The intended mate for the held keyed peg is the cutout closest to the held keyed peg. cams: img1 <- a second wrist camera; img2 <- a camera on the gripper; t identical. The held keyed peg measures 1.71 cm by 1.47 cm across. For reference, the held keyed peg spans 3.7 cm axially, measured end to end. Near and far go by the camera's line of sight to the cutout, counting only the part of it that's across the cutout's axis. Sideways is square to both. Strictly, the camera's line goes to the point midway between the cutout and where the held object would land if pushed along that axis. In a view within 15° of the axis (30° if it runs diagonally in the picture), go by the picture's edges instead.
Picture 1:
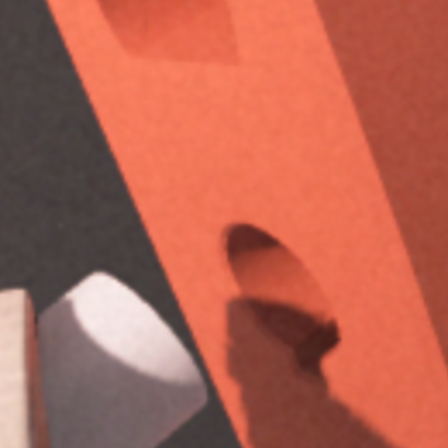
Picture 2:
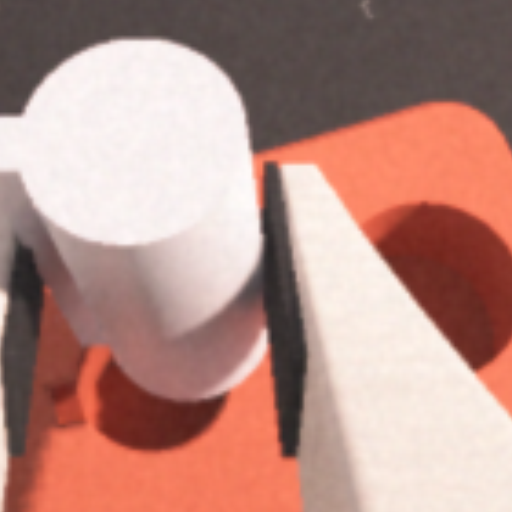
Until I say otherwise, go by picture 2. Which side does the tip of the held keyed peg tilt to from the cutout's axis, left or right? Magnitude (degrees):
Right, 6°
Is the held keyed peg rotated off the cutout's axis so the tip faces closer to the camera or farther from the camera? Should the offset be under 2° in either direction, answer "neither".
neither
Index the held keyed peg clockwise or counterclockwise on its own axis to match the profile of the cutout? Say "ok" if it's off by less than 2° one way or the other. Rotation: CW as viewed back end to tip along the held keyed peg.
Counterclockwise
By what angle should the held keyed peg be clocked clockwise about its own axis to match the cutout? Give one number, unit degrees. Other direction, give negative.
-17
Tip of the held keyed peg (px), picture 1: [147, 340]
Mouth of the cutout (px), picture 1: [277, 296]
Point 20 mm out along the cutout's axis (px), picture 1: [96, 422]
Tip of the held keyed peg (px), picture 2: [189, 322]
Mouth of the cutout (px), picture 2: [150, 378]
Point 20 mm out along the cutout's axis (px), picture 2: [144, 307]
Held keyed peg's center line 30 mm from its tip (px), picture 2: [145, 182]
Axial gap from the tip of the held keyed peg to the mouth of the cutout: 12.9 mm
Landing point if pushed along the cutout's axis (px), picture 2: [188, 366]
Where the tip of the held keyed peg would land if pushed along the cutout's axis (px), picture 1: [261, 260]
